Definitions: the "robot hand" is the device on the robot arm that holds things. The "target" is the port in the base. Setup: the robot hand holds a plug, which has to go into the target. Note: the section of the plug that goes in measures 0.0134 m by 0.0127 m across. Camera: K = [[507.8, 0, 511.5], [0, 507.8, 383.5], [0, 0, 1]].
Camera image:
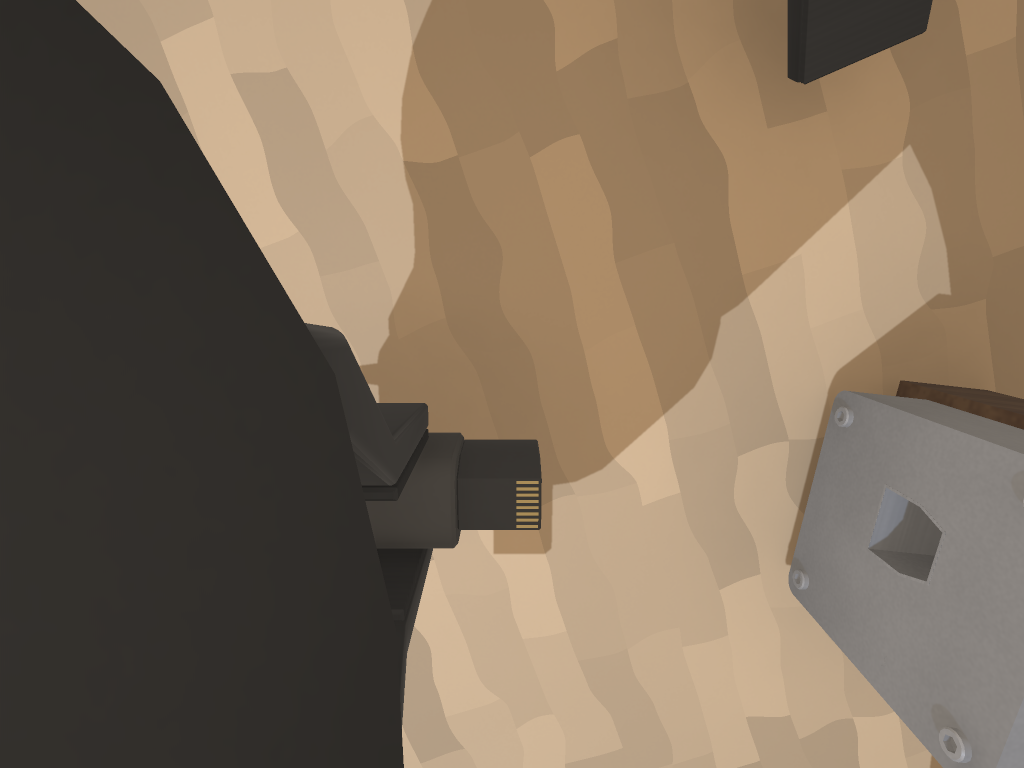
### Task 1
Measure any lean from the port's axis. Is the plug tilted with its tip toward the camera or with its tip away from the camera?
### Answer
It's tilted 3° with its tip toward the camera.
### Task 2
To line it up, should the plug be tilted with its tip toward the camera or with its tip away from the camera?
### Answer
Tilt it 3° with its tip away from the camera.
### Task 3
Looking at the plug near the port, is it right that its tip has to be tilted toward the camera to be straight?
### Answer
No
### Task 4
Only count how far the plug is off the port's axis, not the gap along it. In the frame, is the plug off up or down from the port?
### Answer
up
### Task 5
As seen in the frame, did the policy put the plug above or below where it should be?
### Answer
Above
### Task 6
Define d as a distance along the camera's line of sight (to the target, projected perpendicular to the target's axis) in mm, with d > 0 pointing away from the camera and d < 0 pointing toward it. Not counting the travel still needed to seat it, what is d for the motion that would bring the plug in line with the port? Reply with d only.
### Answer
3.9
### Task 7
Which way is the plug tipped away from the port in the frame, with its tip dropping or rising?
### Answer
rising
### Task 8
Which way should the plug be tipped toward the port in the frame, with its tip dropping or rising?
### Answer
dropping
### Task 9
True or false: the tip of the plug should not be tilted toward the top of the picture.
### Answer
True
